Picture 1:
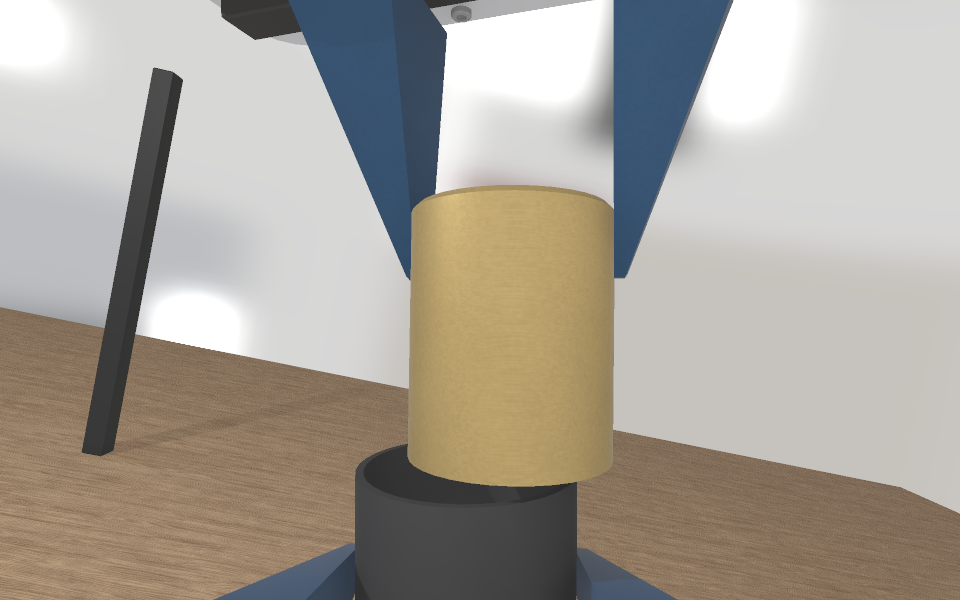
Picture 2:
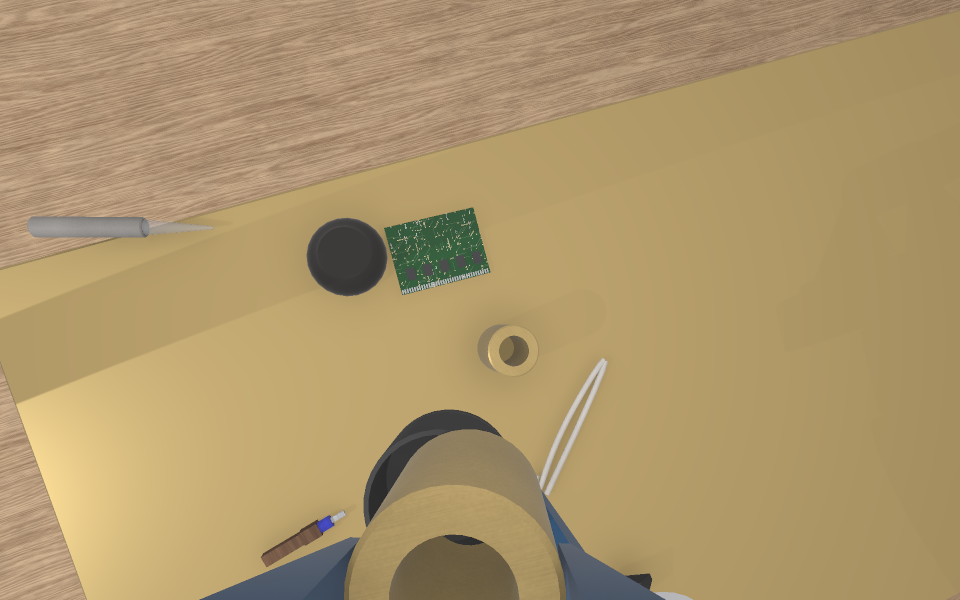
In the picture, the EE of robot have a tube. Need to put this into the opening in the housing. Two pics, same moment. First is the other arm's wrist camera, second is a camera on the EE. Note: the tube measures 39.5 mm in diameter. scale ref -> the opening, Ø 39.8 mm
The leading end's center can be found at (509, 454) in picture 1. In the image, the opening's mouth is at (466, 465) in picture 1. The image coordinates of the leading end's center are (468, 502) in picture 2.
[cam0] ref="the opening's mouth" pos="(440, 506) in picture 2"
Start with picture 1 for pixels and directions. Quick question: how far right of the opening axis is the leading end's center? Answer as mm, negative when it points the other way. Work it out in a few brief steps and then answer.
Leading end at (509, 454), opening at (466, 465)
Gap along the axis ≈ 2.3 mm
Pushed straight in, it lands at (509, 465)
Its miss has a component of 42.2 px right
Scale that way ≈ 5.09 px/mm
Offset = 42.2 / 5.09 = 8.3 mm
Final answer: 8.3
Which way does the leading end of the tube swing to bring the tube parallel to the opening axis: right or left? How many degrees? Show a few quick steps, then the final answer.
Leading end at (509, 454)
30 mm back along its center line: (511, 301)
If it were straight, that would be at (510, 301)
The difference has a component of 1.3 px right
At about 5.08 px/mm, that's 1.3 / 5.08 = 0.3 mm
Its back end leans asin(0.3 / 30) = 1° that way, so its leading end points left
Final answer: right, 1°
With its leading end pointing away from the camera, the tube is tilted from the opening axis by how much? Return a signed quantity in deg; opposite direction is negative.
-1
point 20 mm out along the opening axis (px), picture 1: (467, 363)
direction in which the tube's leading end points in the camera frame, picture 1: [-0.01, 1.00, -0.02]
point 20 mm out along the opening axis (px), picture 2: (430, 540)
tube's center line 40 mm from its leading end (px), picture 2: (457, 577)
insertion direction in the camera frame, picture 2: [0.03, -0.01, 1.00]
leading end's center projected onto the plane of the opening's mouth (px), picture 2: (469, 499)
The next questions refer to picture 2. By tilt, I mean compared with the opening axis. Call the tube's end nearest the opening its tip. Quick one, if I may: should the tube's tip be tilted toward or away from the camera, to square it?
Toward
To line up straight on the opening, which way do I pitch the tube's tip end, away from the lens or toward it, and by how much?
Toward the lens, 2°
